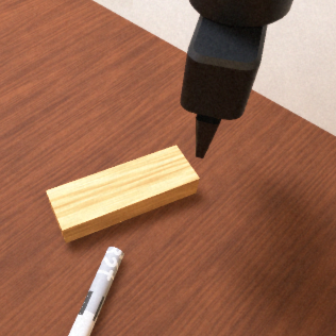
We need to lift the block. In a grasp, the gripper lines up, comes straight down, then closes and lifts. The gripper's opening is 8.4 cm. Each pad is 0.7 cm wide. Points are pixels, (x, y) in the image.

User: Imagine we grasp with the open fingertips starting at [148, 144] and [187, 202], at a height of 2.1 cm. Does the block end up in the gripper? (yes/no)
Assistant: yes
